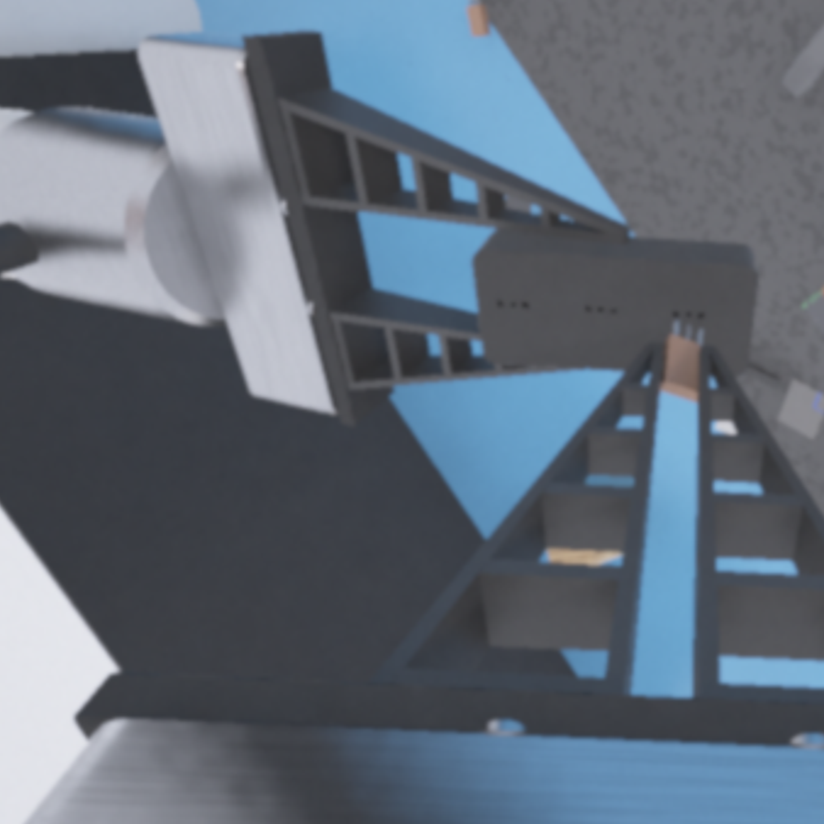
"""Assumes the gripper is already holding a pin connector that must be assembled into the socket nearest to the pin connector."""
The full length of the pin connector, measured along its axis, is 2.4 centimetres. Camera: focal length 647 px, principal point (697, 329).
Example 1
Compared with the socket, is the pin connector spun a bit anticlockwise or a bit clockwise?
clockwise
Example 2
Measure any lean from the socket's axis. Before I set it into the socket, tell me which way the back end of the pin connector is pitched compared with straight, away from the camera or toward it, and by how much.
Away from the camera by 14°
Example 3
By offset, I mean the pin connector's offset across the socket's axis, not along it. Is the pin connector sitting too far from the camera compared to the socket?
Yes
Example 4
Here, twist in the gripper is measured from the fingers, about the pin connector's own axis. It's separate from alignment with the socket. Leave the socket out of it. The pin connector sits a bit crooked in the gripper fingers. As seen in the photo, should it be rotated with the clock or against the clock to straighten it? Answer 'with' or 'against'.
against
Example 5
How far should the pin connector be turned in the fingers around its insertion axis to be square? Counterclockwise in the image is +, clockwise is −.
21°
